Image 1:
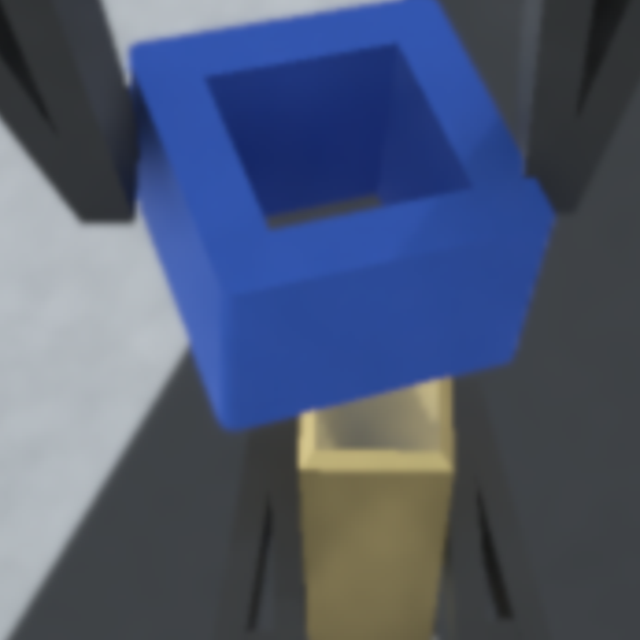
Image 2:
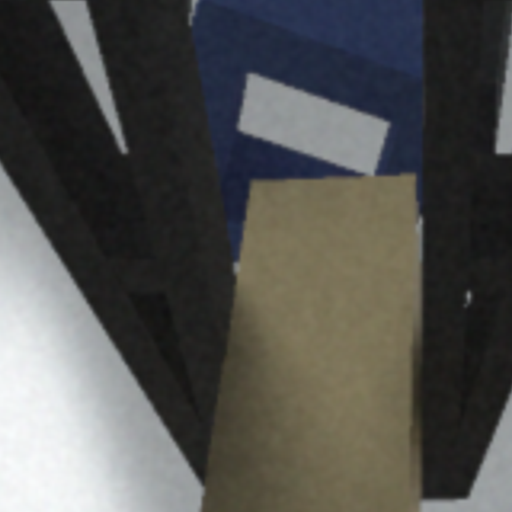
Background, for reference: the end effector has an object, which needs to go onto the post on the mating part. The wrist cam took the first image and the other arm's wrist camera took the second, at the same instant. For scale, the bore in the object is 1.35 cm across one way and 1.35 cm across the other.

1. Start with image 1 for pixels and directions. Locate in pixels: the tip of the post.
(377, 398)

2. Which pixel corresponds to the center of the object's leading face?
(322, 279)

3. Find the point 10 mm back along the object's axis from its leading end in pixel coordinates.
(332, 180)

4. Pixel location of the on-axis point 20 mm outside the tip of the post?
(384, 225)

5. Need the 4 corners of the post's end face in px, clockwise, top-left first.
(316, 347), (437, 349), (440, 451), (313, 450)

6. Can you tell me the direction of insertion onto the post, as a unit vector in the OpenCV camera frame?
[-0.04, 0.50, 0.87]

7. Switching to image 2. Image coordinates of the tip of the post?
(342, 243)

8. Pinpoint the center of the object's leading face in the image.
(301, 172)

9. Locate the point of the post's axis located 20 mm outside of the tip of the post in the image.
(352, 107)

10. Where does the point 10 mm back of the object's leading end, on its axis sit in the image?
(316, 111)

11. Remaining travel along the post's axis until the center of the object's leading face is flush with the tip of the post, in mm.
12.6 mm

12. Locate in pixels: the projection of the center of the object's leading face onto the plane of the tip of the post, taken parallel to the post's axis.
(291, 261)

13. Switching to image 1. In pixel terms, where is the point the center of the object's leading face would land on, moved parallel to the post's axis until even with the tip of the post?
(324, 383)

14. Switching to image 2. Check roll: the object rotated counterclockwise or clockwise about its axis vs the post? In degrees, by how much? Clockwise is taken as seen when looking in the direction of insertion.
Counterclockwise, 20 degrees

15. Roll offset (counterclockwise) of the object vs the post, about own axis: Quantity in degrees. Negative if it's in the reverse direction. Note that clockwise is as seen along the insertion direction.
20

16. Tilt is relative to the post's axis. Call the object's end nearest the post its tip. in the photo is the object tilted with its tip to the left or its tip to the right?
left

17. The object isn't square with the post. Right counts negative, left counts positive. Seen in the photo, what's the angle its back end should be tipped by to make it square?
4°

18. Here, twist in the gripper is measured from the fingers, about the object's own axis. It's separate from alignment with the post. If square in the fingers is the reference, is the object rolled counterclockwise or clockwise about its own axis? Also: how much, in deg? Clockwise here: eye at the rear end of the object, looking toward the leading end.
Counterclockwise, 20 degrees

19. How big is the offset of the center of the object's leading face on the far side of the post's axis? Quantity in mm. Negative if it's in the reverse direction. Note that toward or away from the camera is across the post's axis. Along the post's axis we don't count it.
2.3

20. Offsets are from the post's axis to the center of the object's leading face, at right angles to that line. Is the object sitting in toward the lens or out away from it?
out
